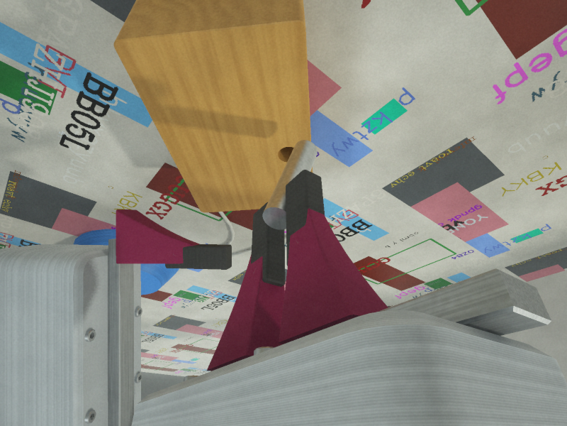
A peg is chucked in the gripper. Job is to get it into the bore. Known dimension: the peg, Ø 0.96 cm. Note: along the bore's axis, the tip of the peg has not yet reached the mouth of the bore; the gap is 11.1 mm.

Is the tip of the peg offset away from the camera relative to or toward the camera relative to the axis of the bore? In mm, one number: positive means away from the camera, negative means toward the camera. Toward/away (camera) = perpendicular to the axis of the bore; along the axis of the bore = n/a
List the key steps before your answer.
Tip at (305, 150), bore at (288, 154)
Gap along the axis ≈ 11.1 mm
Pushed straight in, it lands at (304, 131)
Its miss has a component of 22.1 px toward the camera
Scale that way ≈ 1.68 px/mm
Offset = 22.1 / 1.68 = 13.2 mm
So: -13.2

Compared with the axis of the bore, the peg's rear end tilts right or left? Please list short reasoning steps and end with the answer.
Tip at (305, 150)
30 mm back along its center line: (286, 196)
If it were straight, that would be at (309, 211)
The difference has a component of 22.6 px left
At about 2.89 px/mm, that's 22.6 / 2.89 = 7.8 mm
Its rear end leans asin(7.8 / 30) = 15° that way, so its tip points right
So: left

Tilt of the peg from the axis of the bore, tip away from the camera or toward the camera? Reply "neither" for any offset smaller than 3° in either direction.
away

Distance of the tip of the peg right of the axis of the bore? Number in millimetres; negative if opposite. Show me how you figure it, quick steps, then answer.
Tip at (305, 150), bore at (288, 154)
Gap along the axis ≈ 11.1 mm
Pushed straight in, it lands at (304, 131)
Its miss has a component of 16.7 px right
Scale that way ≈ 2.28 px/mm
Offset = 16.7 / 2.28 = 7.3 mm
So: 7.3
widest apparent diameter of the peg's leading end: 24 px
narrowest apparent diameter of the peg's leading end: 20 px
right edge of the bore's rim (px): (299, 154)
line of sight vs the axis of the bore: 45°
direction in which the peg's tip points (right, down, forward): [0.26, -0.65, 0.71]
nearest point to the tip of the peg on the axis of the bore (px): (289, 173)
